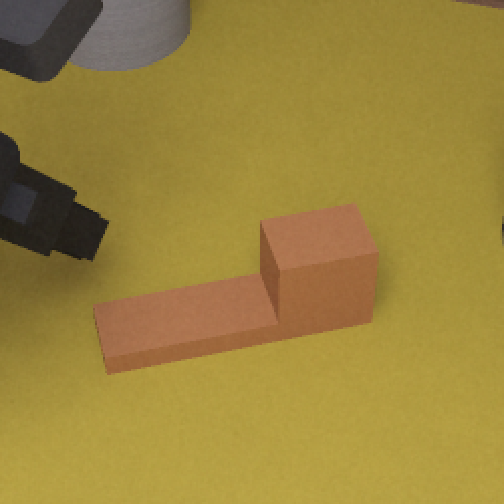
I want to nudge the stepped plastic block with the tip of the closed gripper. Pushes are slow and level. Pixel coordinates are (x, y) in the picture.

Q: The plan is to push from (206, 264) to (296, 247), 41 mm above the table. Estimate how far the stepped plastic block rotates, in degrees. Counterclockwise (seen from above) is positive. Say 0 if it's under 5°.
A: 0
